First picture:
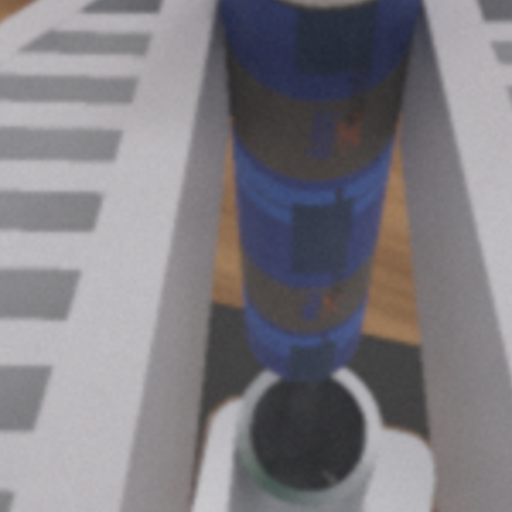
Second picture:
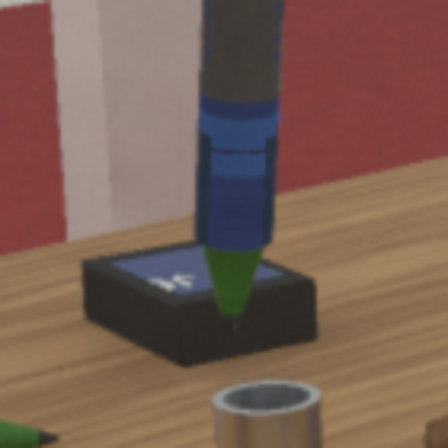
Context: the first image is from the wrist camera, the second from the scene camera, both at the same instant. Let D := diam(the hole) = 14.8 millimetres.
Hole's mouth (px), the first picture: (308, 430)
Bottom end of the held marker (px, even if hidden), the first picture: (302, 354)
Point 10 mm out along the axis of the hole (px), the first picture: (313, 404)
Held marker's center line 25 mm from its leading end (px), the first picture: (304, 306)
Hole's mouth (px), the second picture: (266, 397)
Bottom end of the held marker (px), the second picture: (229, 334)
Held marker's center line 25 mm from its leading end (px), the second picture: (235, 195)
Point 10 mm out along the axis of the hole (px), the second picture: (263, 340)
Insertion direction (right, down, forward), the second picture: [0.04, 0.97, 0.24]
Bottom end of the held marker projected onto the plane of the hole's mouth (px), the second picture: (233, 395)
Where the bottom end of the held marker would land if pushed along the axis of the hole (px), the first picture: (296, 383)
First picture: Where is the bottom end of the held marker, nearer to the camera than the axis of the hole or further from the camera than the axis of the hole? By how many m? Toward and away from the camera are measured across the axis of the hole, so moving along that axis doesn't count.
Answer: 0.0054 m further
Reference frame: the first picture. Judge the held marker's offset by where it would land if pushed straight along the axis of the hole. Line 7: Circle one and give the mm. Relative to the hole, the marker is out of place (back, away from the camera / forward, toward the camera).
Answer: Back, away from the camera, 5.4 mm
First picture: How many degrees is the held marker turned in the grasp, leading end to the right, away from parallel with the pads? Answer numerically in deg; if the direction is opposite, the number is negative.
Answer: 0
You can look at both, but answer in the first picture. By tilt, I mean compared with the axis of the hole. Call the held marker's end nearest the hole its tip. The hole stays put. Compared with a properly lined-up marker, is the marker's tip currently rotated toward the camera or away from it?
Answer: The tip is rotated 8° away from the camera.
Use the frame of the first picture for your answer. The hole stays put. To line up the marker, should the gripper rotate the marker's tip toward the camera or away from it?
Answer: Rotate the tip 8° toward the camera.
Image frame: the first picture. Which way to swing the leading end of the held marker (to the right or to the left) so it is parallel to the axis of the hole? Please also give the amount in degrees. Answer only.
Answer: 1° left
